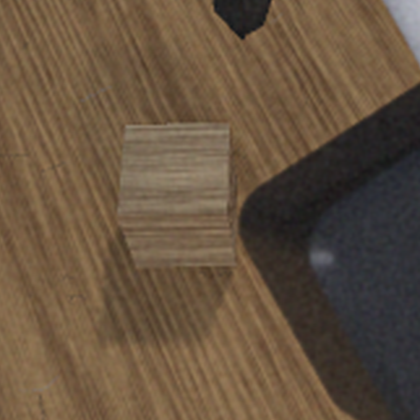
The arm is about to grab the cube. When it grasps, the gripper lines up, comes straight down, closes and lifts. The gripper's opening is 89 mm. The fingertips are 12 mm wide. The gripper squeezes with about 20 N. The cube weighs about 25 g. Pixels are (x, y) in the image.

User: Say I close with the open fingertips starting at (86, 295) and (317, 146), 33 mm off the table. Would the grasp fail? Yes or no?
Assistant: Yes
